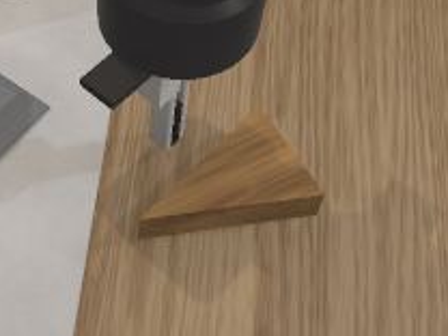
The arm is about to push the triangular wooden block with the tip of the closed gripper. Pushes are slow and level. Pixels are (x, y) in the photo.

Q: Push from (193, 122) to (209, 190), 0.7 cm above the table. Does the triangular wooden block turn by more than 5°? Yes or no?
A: Yes
